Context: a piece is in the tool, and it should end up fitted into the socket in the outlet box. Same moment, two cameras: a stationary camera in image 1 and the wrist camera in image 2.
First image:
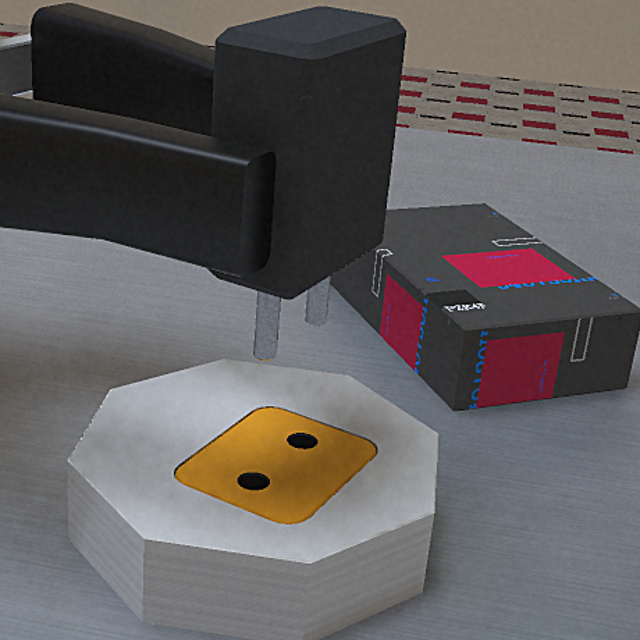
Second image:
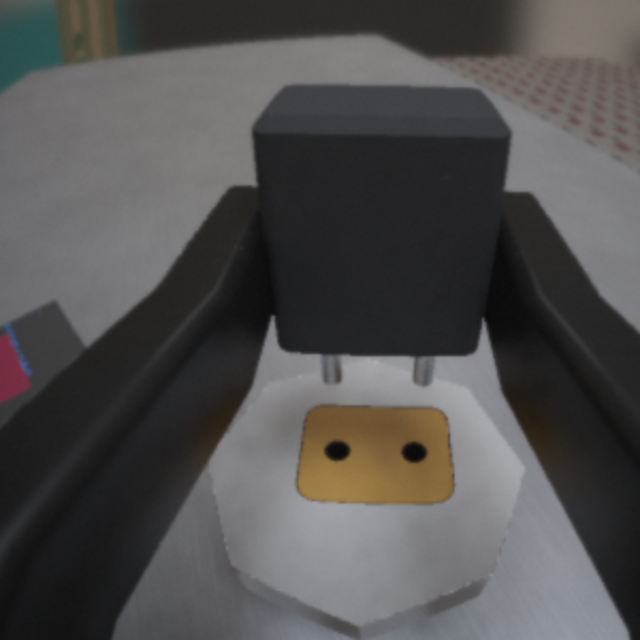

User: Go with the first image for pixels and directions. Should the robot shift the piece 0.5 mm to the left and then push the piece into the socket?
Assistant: Yes. It's already straight, so go ahead.
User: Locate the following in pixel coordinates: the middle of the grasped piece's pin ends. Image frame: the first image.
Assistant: (290, 339)
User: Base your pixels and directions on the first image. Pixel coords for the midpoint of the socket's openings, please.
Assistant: (278, 460)
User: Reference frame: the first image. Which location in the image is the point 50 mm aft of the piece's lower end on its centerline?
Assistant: (311, 79)
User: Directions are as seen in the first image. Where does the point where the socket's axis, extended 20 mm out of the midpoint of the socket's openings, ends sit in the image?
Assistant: (285, 373)
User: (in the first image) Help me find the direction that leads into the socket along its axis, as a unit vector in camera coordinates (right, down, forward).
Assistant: [-0.06, 0.90, 0.43]
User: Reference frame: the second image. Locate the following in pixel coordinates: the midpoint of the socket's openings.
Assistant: (375, 452)
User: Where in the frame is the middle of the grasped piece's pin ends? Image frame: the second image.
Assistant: (377, 380)
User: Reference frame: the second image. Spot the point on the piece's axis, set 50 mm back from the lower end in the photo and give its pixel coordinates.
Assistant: (381, 159)
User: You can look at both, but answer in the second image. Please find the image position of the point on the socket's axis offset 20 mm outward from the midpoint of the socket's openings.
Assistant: (376, 404)
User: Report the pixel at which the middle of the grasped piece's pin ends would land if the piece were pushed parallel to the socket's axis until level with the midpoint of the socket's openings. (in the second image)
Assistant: (376, 449)
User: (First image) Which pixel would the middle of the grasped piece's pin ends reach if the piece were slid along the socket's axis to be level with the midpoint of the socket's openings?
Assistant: (281, 461)
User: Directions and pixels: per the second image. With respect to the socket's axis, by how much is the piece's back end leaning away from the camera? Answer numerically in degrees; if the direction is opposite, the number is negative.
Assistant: 0
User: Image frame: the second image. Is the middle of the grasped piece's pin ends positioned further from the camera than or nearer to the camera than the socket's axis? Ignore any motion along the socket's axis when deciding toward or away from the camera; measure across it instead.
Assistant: further
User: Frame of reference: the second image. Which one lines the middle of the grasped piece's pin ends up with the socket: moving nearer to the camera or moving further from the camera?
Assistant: nearer
